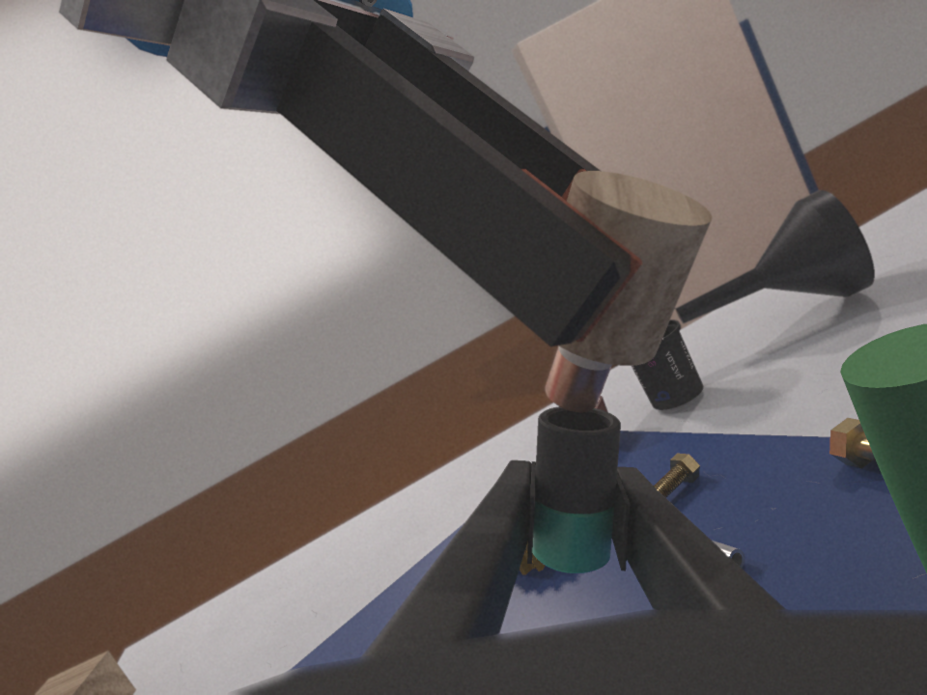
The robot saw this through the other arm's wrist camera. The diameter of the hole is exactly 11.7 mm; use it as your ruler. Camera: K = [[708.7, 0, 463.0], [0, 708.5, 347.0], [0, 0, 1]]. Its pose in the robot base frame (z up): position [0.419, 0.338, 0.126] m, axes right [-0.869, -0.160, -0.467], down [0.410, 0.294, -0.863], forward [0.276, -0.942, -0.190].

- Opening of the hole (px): (579, 418)
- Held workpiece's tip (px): (570, 396)
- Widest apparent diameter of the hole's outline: 63 px
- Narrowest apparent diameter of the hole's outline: 21 px
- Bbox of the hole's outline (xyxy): [548, 408, 610, 429]
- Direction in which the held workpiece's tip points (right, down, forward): [-0.21, 0.84, 0.49]
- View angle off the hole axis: 70°
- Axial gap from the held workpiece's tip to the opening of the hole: 3.6 mm
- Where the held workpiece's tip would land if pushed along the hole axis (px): (569, 414)
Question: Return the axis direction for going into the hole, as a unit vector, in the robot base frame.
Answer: [0.48, 0.06, -0.87]
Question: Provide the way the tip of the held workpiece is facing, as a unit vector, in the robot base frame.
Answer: [0.67, -0.18, -0.72]
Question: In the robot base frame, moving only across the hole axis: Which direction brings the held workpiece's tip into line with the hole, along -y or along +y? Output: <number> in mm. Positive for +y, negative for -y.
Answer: 1.6
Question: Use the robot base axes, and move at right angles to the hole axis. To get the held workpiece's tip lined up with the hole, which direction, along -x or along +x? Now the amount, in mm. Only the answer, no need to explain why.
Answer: -x, 1.7 mm
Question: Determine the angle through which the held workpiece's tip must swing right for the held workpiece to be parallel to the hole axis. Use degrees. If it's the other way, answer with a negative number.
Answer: 14
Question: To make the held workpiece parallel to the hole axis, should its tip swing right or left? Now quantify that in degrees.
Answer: Right, 14°
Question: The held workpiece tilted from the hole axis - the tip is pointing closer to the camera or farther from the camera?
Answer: Farther
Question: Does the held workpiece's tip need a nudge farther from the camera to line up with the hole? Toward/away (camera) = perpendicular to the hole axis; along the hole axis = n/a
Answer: No
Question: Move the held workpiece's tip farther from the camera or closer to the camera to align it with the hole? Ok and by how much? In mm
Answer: Closer, 1.6 mm
